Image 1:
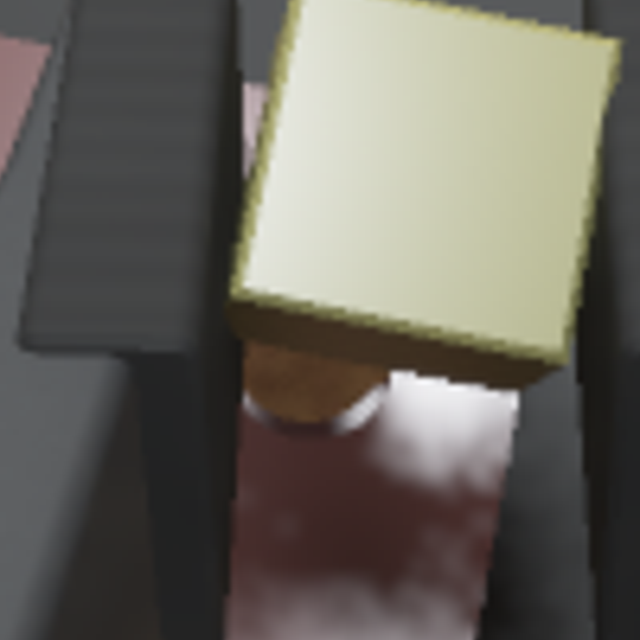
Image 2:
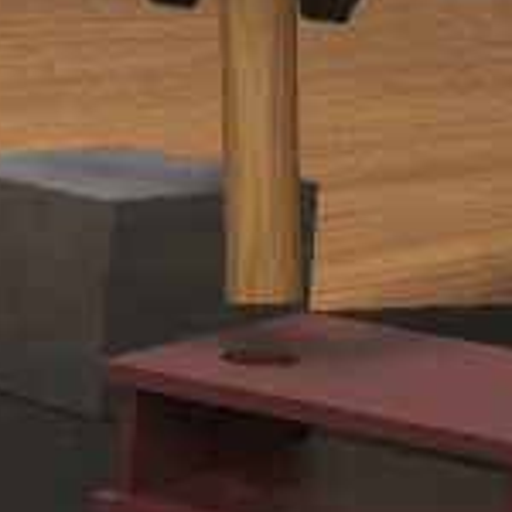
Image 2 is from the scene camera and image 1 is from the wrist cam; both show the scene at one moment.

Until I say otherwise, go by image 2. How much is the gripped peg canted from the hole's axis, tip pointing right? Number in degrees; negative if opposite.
+5
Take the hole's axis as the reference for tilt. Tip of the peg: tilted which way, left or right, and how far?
5° to the right
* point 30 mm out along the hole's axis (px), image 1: (294, 289)
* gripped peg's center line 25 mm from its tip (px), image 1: (337, 298)
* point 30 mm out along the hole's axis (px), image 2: (273, 173)
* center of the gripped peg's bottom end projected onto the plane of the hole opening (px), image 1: (311, 360)
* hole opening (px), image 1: (311, 359)
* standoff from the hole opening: 9.5 mm
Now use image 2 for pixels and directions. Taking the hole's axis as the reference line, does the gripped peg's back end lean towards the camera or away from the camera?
away
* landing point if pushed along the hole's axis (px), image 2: (260, 358)
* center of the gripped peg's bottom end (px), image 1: (306, 340)
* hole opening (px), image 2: (259, 359)
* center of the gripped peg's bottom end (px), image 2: (264, 300)
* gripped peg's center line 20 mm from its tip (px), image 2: (261, 175)
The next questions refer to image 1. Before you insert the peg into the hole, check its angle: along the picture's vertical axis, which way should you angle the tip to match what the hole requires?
Down
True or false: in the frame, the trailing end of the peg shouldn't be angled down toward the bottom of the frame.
True
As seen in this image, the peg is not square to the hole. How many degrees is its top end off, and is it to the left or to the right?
7 degrees, to the right
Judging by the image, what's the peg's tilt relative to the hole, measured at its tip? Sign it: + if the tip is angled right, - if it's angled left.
-7°
